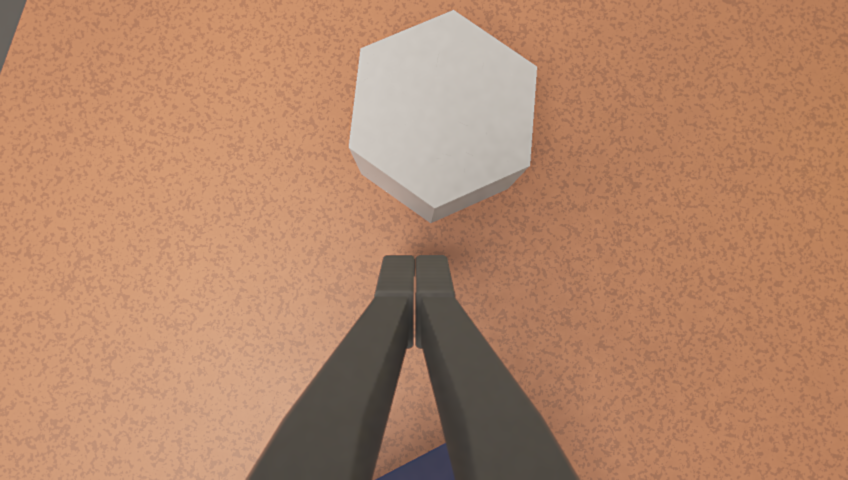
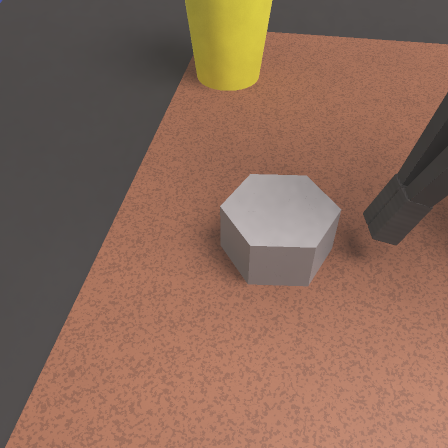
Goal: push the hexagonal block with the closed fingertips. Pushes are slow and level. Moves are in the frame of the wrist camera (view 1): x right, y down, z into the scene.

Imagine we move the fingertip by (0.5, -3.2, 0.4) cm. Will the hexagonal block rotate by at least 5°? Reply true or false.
false

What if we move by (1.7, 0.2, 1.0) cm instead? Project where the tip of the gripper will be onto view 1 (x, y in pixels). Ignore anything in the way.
(465, 280)

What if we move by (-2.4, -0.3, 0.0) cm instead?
(342, 270)

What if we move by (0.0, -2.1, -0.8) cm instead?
(414, 212)

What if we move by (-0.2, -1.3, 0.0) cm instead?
(407, 238)

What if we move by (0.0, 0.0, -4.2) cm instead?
(411, 295)
